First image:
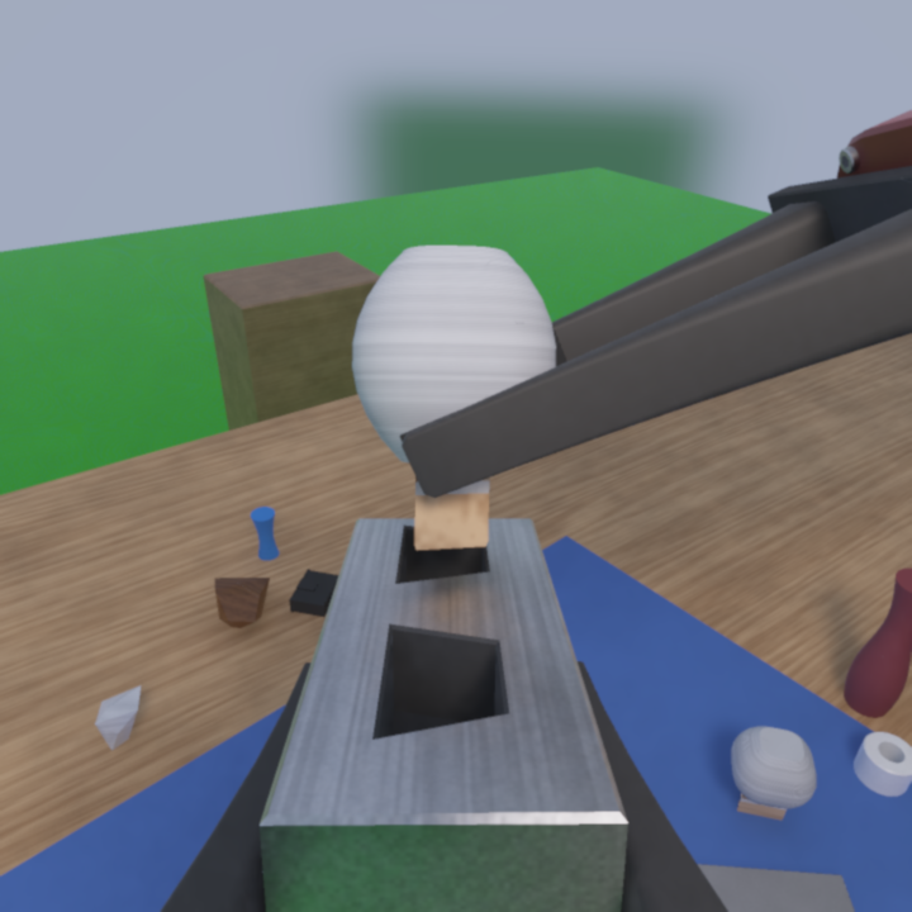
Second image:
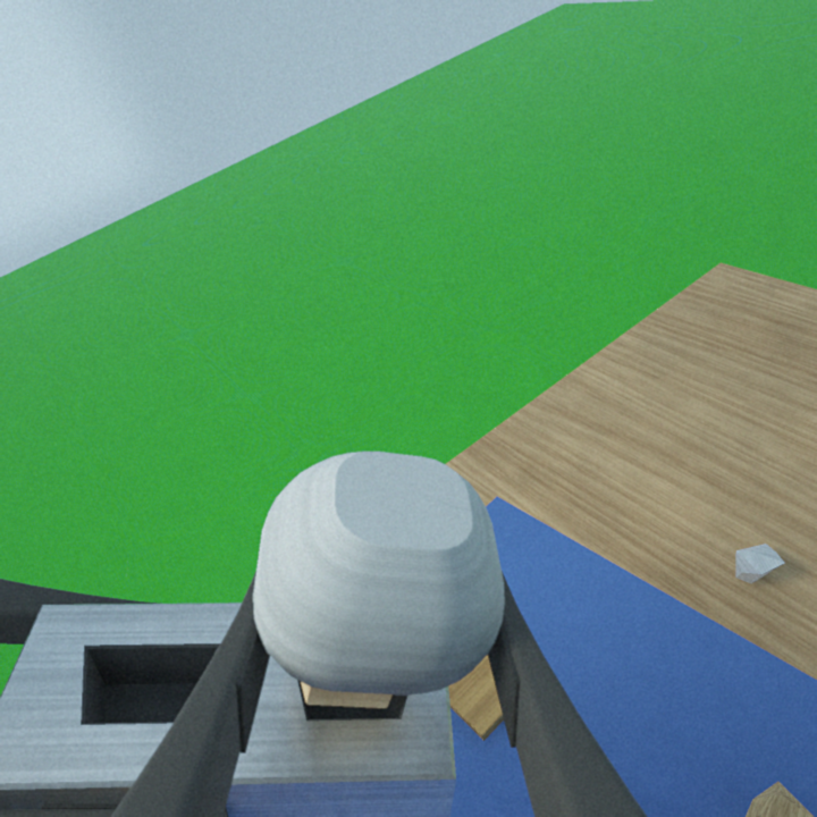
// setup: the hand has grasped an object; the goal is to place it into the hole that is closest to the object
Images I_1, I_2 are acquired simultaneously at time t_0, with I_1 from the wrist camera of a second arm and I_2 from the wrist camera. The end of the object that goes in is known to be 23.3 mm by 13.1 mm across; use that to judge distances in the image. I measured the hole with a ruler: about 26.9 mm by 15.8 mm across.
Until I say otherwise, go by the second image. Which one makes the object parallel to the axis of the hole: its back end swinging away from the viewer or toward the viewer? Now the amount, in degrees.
Away, 2°
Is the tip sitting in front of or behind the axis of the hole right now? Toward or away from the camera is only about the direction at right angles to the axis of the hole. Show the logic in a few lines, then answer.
The second image: tip at (346, 675), hole at (355, 678)
The first image: tip at (449, 538), hole at (443, 551)
Let g be the gap along the axis, d the offset away from the second image's camera, and s the offset to the right in the second image
s ≈ -1.7 mm
In the second image it looks 0.8 mm out along the axis: 0.49 g + 0.87 d + 0.01 s = 0.8
In the first image it looks 2.6 mm out along the axis: 0.92 g - 0.03 d + 0.39 s = 2.6
Solving: g = 3.5 mm, d = -1.0 mm
Answer: In front
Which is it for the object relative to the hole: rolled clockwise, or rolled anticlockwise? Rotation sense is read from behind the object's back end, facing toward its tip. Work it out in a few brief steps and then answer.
Across its tip, its midline runs from (291, 672) to (400, 678)
Matched to the hole, that would run from (291, 670) to (400, 679)
So it's rolled about 2° anticlockwise
Answer: Anticlockwise
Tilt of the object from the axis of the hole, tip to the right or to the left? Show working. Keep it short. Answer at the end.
Tip at (346, 675)
50 mm back along its center line: (400, 507)
If it were straight, that would be at (336, 500)
The difference has a component of 63.2 px to the right
At about 6.62 px/mm, that's 63.2 / 6.62 = 9.5 mm
Its back end leans asin(9.5 / 50) = 11° that way, so its tip points to the left
Answer: Left
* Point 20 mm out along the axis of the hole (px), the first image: (443, 451)
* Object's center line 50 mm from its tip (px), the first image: (454, 269)
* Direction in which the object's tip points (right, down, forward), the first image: [-0.02, 1.00, 0.08]
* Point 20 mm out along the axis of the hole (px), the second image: (352, 621)
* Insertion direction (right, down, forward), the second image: [-0.03, 0.78, 0.63]
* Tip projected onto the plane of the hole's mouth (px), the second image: (347, 684)
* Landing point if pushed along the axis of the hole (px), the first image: (449, 555)
